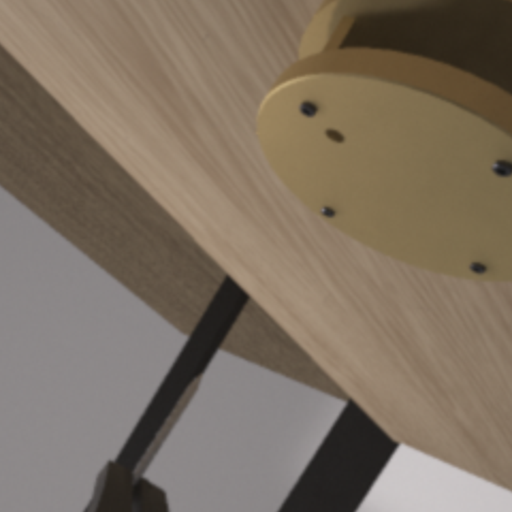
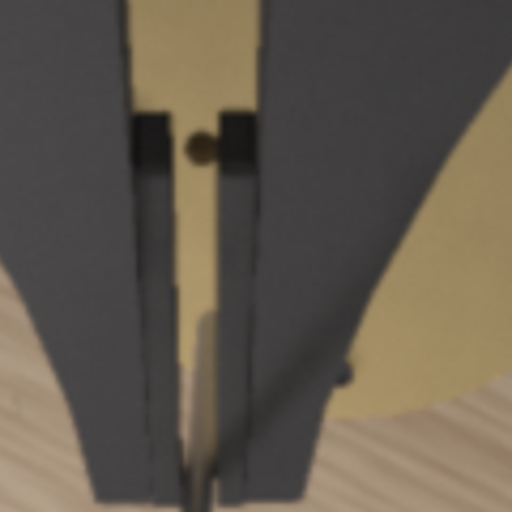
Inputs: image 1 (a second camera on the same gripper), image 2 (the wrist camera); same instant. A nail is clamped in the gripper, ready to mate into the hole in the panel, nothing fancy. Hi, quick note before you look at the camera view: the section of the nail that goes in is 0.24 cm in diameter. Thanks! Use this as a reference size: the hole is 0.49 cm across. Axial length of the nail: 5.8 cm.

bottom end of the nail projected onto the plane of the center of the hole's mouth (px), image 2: (211, 114)
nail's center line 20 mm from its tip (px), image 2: (203, 407)
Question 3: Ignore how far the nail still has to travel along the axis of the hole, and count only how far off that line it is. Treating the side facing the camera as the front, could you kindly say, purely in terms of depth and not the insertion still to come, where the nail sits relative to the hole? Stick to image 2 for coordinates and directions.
In front of it
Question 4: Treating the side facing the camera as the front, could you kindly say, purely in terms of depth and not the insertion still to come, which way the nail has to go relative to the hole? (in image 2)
Toward the back
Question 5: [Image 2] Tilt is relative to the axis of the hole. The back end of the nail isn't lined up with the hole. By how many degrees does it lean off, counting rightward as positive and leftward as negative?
-2°
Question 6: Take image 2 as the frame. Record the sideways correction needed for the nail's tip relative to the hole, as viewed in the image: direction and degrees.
Left, 2°
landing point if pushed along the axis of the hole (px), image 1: (349, 133)
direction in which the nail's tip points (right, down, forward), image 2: [0.03, -0.58, 0.81]
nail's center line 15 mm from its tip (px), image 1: (167, 428)
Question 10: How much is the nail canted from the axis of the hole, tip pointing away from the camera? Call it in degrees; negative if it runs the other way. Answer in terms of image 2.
1
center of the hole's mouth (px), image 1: (334, 135)
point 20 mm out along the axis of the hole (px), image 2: (201, 201)
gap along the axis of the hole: 62.0 mm
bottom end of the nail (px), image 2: (210, 309)
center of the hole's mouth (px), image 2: (202, 148)
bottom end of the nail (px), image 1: (202, 374)
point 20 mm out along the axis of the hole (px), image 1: (287, 213)
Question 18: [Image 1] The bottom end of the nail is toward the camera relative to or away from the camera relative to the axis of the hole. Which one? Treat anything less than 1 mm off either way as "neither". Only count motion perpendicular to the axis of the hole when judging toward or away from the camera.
toward
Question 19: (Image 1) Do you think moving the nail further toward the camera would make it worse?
Yes
